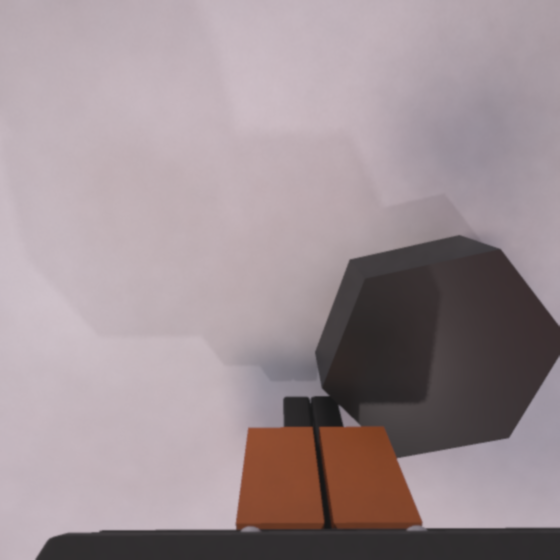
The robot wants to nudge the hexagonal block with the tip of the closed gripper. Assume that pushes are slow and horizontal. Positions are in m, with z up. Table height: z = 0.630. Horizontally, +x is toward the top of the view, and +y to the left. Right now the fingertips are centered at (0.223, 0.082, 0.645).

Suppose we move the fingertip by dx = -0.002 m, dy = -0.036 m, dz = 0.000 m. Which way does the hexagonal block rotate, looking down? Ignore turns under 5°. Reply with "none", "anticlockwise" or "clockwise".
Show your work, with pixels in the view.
The push goes from (309, 409) to (401, 414).
In the view, it goes mostly right.
The center of mass is at (427, 346). Projected to the push's height, it's at (430, 350).
The push's line passes below the center of mass.
Pushing right, below the center of mass, turns it counterclockwise.
Answer: anticlockwise
